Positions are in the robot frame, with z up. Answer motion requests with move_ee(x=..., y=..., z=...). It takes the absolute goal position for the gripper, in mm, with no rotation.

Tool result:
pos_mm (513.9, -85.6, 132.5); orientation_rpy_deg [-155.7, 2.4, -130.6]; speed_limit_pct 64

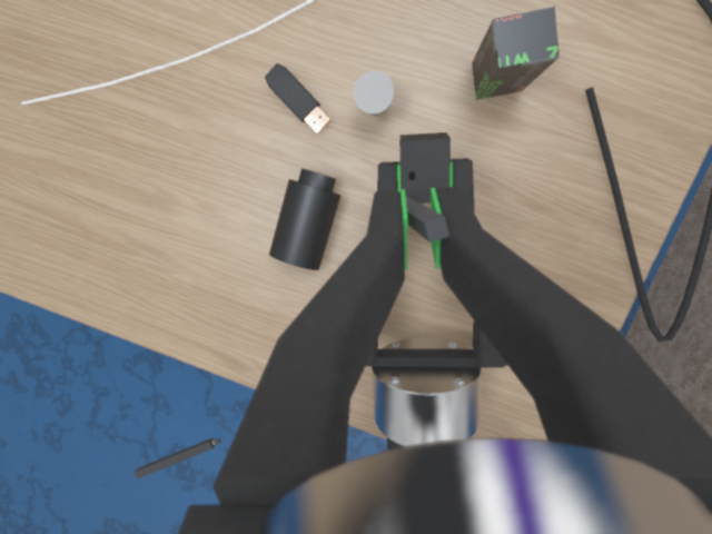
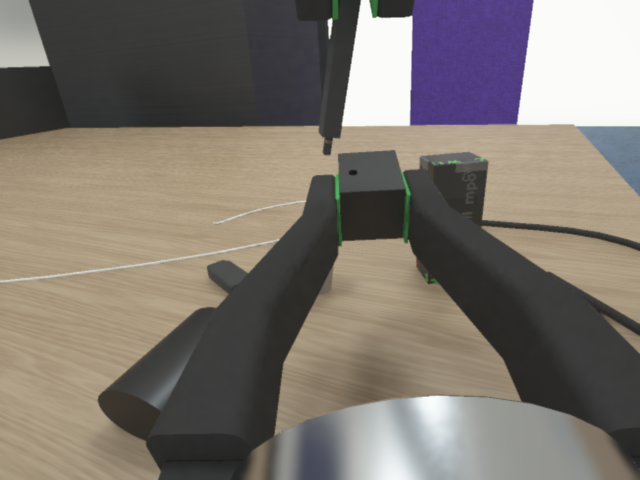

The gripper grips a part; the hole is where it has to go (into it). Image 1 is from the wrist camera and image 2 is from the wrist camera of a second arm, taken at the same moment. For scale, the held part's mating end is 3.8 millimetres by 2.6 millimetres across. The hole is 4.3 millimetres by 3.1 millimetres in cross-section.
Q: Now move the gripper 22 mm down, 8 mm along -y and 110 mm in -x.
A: move_ee(x=403.9, y=-93.6, z=110.5)
